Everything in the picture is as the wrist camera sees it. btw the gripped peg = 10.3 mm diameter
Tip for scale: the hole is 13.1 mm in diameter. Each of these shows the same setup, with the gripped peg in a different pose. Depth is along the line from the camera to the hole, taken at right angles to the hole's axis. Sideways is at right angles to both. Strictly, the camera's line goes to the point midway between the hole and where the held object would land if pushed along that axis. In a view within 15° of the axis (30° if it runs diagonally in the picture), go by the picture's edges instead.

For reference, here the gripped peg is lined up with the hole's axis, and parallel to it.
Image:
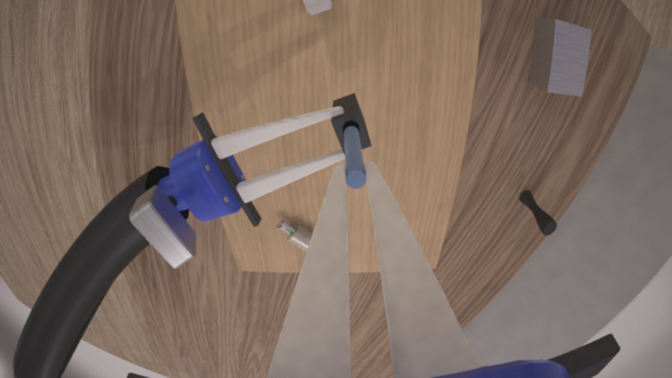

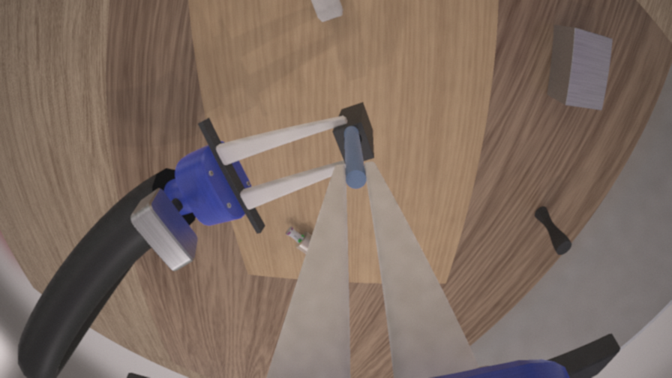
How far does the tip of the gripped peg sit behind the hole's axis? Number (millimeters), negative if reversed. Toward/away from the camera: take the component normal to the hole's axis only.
-5.4
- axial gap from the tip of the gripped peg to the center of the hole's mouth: 1.9 mm

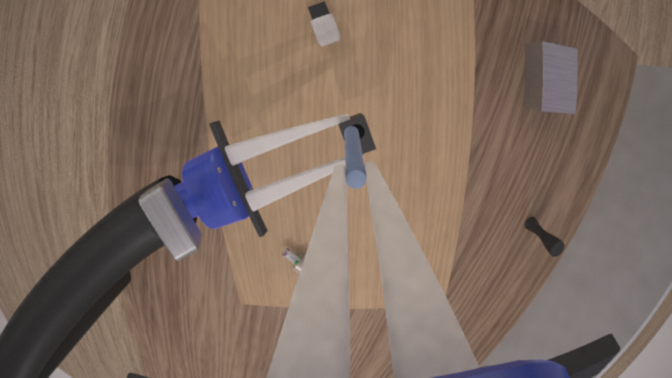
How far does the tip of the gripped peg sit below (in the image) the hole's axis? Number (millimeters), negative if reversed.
-1.7
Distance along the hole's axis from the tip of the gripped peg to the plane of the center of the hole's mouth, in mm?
Unclear when looking along the axis: probably 17 to 42 mm. A side view would settle it.

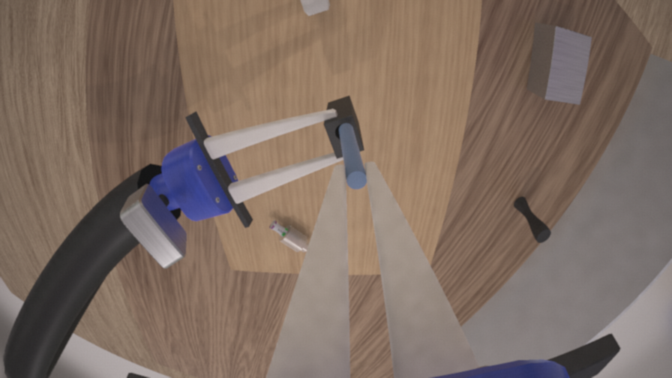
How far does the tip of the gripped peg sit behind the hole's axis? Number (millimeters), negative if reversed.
-4.1
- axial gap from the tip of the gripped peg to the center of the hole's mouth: 7.4 mm

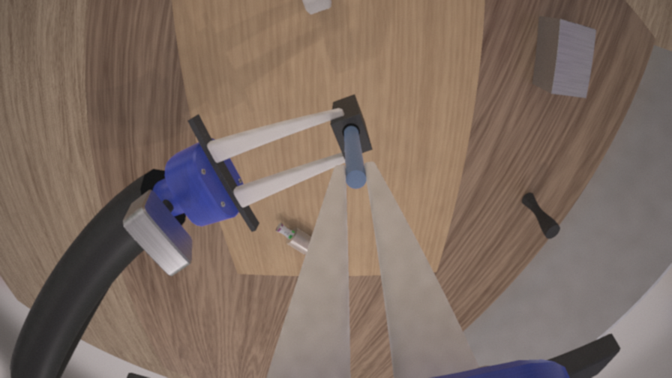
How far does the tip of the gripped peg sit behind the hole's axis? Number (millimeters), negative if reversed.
0.3
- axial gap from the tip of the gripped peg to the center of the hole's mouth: 1.9 mm

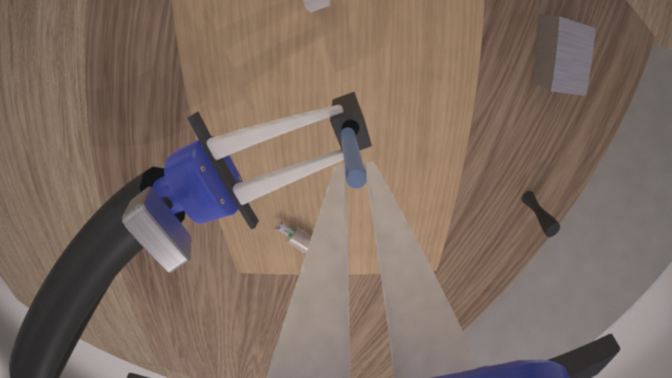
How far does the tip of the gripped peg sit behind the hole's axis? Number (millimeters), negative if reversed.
3.7
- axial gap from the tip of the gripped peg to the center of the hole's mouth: 2.7 mm

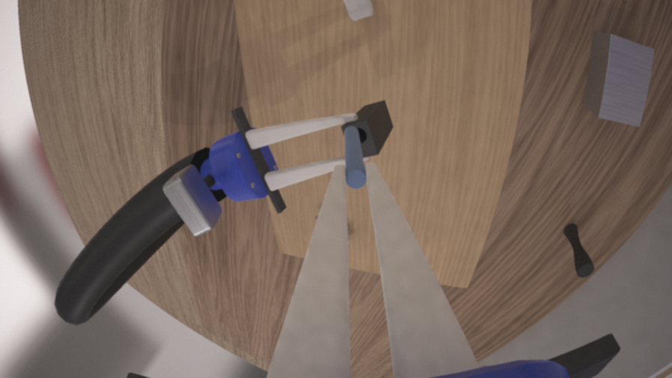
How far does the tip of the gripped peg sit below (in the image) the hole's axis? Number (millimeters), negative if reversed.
-8.1
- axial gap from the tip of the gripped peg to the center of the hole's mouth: 18.4 mm

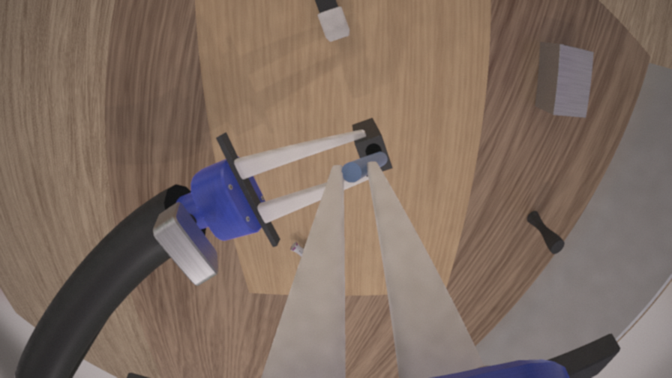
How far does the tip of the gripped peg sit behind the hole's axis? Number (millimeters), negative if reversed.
1.4
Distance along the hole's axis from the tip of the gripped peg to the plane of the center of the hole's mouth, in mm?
Unclear from this far: probably 9 to 33 mm. A closer look would help.
